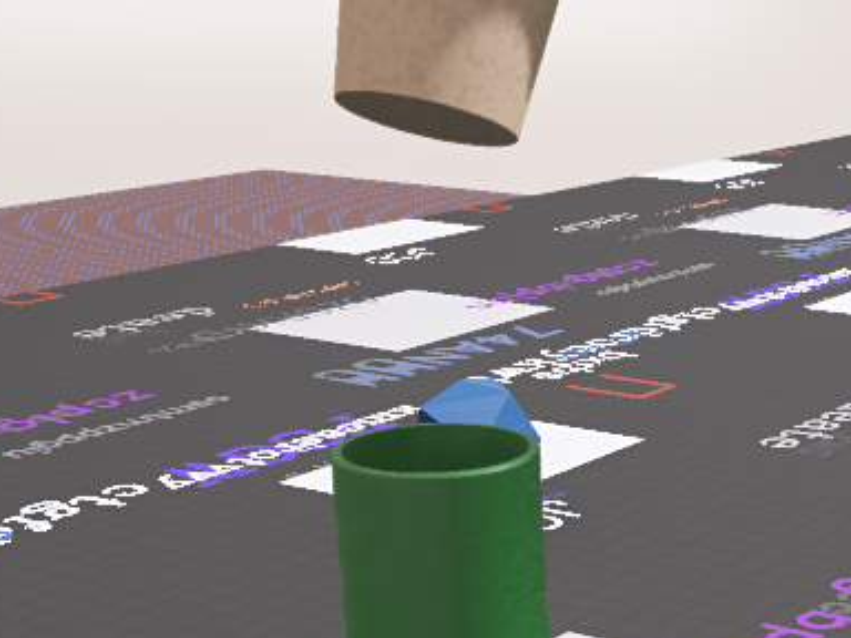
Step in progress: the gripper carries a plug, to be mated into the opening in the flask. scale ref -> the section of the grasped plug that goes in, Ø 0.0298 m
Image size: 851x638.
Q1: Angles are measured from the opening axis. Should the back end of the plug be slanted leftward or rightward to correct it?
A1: It should be slanted leftward.
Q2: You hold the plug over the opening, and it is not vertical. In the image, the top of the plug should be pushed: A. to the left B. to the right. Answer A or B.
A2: A
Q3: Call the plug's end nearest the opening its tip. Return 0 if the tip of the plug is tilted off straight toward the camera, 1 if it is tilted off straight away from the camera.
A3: 0
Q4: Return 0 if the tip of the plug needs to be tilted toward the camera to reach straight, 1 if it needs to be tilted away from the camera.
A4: 1
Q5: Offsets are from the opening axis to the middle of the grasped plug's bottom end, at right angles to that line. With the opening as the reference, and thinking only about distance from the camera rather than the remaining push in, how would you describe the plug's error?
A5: Closer to the camera than the target
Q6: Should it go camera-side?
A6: No.
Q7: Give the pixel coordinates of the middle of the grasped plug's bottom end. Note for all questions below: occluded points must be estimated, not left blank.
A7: (427, 119)
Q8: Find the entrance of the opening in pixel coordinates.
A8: (436, 447)
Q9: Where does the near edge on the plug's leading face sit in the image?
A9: (433, 101)
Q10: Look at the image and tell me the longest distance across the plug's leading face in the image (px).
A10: 190 px
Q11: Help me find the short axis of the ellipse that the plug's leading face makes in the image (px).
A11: 37 px
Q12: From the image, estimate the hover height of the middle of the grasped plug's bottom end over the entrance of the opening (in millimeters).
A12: 54.6 mm
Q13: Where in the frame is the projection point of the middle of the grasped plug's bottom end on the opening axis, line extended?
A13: (413, 98)
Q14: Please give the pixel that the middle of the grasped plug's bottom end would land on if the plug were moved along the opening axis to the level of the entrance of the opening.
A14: (450, 500)
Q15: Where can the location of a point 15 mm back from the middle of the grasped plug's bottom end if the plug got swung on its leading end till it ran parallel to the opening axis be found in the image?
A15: (419, 4)
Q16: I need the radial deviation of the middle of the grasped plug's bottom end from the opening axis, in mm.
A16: 30.6 mm
